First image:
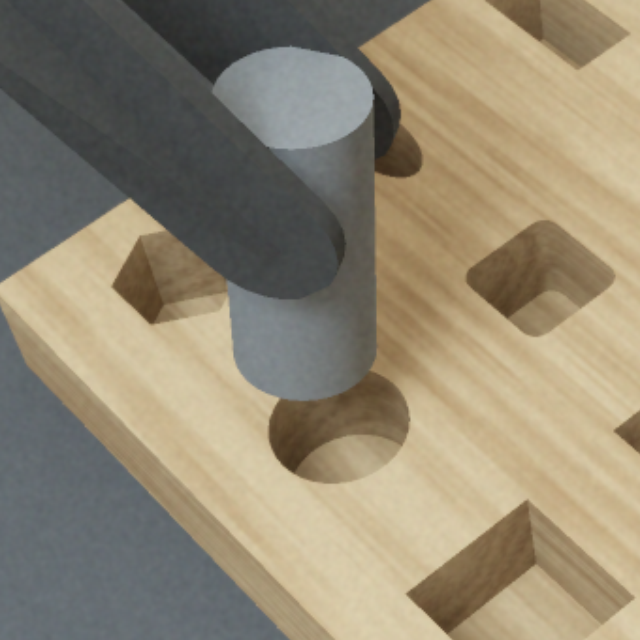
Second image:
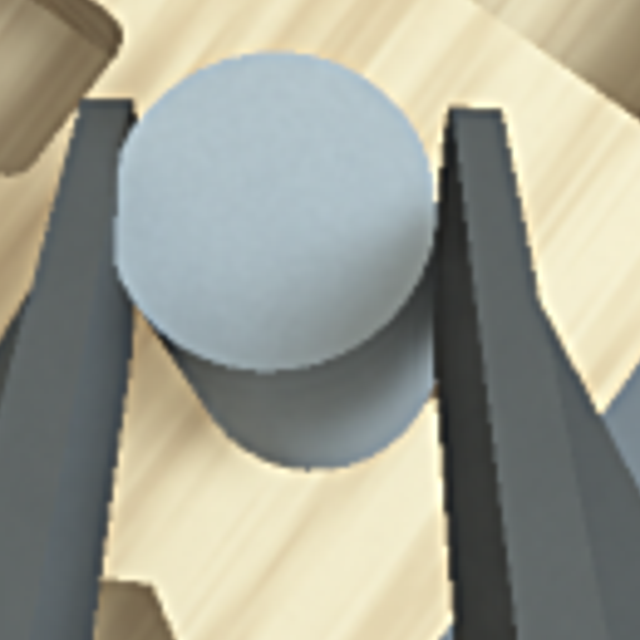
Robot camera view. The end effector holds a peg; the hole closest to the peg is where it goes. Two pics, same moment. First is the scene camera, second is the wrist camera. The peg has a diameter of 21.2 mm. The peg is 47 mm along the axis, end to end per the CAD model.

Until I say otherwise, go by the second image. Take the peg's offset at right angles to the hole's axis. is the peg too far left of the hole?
yes
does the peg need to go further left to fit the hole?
no
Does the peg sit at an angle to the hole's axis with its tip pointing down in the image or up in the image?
Down
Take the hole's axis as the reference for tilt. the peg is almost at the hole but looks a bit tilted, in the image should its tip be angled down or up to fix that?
its tip should be angled up.
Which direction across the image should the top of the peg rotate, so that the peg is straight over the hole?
Right
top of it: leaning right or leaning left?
left
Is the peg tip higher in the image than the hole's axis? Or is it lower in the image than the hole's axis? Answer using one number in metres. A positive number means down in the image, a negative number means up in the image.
0.005
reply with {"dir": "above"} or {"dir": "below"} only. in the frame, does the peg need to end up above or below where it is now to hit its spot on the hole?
{"dir": "above"}
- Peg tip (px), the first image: x=305, y=348
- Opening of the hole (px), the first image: x=338, y=424
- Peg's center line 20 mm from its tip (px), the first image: x=300, y=248
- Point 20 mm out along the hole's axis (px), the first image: x=318, y=343
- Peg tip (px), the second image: x=314, y=348
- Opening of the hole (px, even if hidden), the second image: x=352, y=312
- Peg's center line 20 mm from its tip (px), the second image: x=298, y=298
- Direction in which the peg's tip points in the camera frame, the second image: [0.13, 0.19, 0.97]
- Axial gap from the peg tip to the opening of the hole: 0.012 m
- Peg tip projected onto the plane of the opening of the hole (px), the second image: x=303, y=361
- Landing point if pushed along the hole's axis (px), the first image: x=317, y=396
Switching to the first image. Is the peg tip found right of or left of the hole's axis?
Left
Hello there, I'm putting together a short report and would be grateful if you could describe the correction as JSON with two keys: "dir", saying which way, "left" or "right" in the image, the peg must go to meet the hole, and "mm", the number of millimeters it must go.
{"dir": "right", "mm": 2}
